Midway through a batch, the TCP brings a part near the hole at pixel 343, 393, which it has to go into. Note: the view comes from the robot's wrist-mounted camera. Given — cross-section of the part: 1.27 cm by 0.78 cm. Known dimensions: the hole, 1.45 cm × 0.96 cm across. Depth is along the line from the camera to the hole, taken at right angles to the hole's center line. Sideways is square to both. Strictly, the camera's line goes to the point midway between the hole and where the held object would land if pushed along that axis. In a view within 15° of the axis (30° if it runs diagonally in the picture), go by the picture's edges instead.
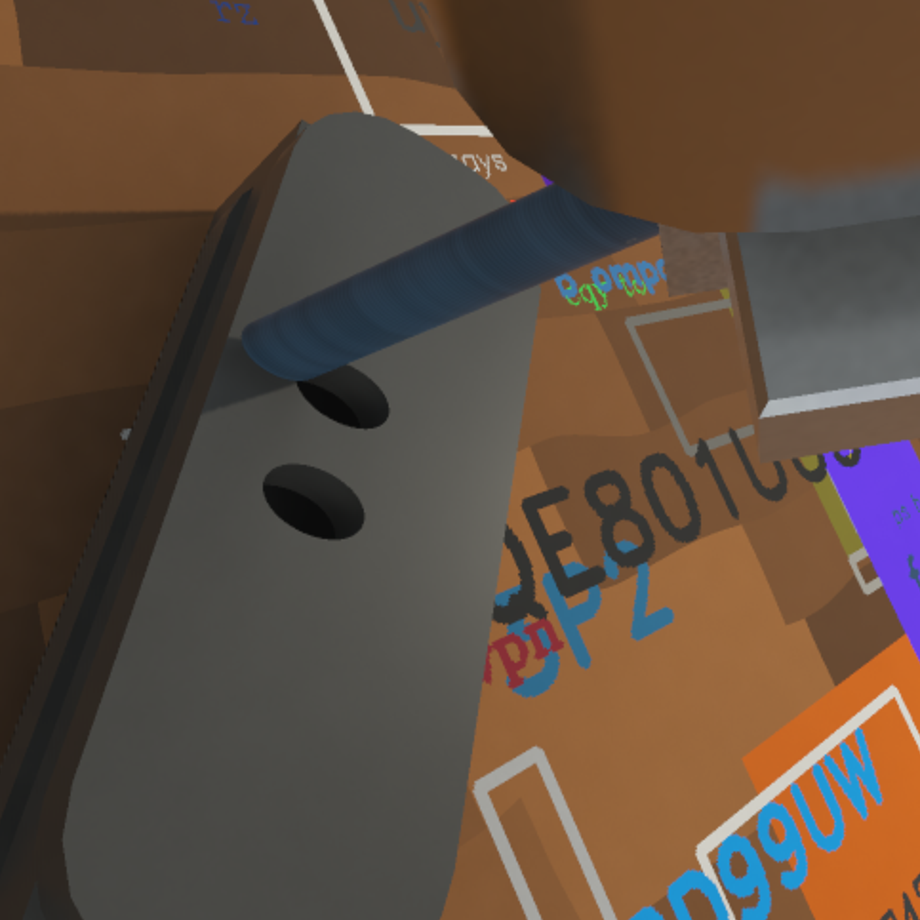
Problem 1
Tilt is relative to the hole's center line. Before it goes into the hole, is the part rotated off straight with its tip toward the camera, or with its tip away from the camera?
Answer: It's rotated with its tip toward the camera.
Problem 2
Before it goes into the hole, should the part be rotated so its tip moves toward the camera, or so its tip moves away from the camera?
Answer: It should be rotated so its tip moves away from the camera.
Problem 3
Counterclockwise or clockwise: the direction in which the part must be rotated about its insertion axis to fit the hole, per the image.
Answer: clockwise
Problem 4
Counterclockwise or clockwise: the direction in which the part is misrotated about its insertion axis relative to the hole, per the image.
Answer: counterclockwise
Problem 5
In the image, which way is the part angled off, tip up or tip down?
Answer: Tip up
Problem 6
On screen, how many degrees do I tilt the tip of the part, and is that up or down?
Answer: 12°, down
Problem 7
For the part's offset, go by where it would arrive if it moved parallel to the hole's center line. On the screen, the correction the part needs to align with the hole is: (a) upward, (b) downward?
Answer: (b) downward
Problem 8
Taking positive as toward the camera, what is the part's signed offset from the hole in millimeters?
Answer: +4.7 mm
